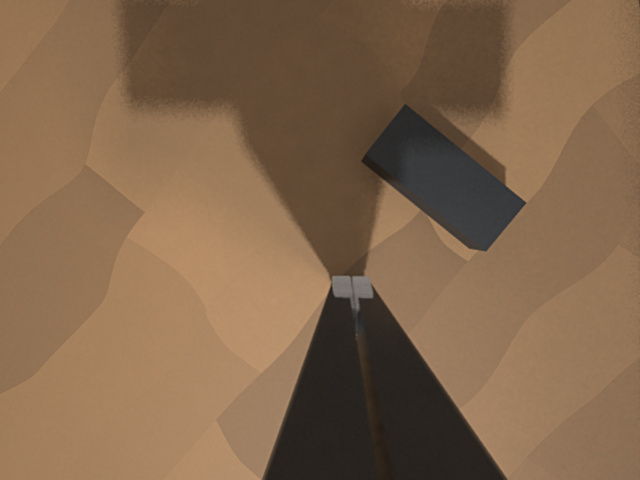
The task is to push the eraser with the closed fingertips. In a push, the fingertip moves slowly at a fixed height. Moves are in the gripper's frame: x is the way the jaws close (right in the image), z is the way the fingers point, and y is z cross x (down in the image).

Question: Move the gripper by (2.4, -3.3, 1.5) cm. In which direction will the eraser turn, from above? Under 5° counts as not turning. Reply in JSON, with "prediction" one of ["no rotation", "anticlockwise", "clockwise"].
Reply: {"prediction": "clockwise"}

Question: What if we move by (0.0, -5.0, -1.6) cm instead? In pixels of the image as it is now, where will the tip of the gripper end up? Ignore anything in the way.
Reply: (370, 149)

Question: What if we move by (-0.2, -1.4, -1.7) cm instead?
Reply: (349, 286)

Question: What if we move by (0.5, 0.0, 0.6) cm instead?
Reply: (363, 278)

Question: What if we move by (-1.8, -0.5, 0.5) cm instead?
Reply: (298, 266)
